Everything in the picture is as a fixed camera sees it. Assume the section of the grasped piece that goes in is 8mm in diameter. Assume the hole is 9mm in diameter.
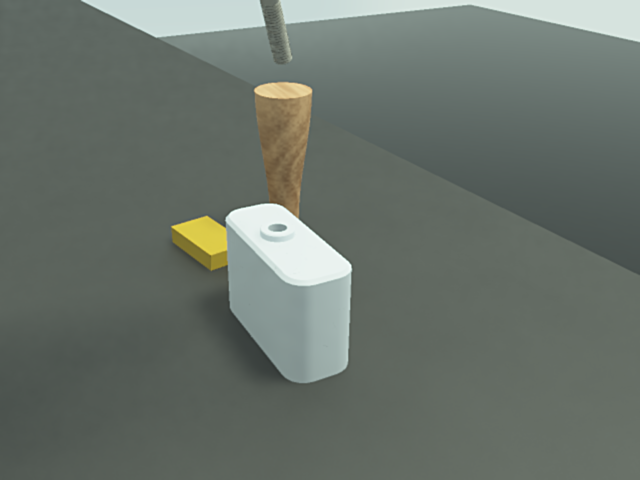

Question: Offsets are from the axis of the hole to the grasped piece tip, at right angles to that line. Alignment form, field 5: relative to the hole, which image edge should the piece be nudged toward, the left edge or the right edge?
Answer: Left edge
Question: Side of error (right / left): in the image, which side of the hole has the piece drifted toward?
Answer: Right
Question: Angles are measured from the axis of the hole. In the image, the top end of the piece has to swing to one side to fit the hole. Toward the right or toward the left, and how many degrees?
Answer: Toward the right, 9°
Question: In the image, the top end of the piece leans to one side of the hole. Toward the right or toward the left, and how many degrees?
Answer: Toward the left, 9°
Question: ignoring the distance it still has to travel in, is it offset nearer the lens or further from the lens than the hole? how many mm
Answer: further from the lens, 2.8 mm
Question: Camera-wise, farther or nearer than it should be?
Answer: Farther
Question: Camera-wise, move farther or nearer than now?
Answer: Nearer
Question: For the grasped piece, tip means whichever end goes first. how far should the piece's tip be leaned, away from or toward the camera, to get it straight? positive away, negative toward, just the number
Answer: -27°
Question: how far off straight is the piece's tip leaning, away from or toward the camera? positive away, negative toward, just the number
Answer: +27°
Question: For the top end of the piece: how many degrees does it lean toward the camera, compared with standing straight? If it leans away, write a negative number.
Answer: +27°
